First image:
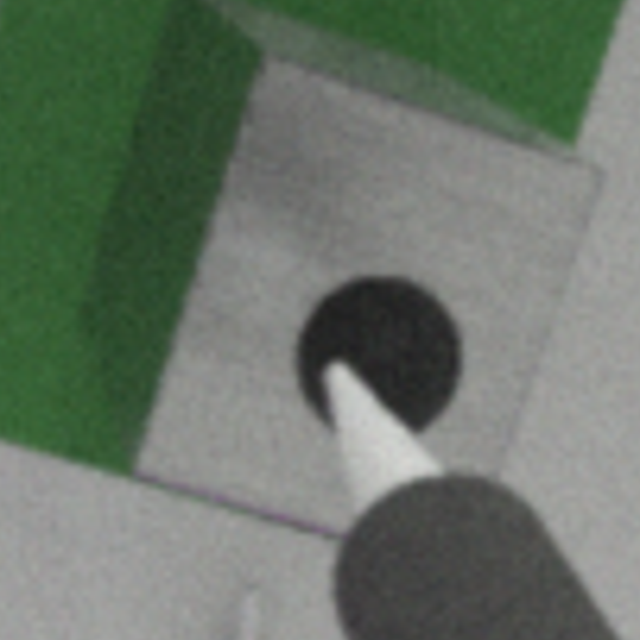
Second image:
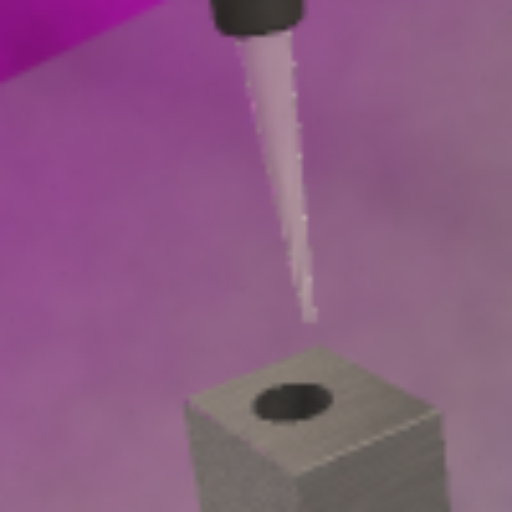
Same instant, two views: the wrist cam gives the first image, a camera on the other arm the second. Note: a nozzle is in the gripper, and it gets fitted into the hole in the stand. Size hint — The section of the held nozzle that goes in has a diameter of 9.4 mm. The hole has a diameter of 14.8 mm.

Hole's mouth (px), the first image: [379, 360]
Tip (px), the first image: [337, 376]
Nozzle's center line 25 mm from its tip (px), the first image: [382, 462]
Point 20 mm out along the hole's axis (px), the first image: [418, 409]
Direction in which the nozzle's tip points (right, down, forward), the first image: [-0.19, -0.44, 0.87]
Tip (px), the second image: [309, 319]
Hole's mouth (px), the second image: [292, 402]
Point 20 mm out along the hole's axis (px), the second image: [278, 300]
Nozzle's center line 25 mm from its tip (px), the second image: [287, 184]
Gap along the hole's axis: 14.2 mm
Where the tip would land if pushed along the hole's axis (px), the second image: [318, 390]
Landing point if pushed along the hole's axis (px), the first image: [314, 343]
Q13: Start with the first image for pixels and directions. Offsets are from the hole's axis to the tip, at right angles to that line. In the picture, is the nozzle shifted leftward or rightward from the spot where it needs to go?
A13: It's shifted leftward.
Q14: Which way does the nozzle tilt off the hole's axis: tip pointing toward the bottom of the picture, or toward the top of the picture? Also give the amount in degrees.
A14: 3° up
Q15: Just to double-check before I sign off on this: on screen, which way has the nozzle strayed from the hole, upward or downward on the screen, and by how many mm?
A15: Upward, 1.7 mm
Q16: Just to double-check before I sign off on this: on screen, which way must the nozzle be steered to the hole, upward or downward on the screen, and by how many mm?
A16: Downward, 1.7 mm
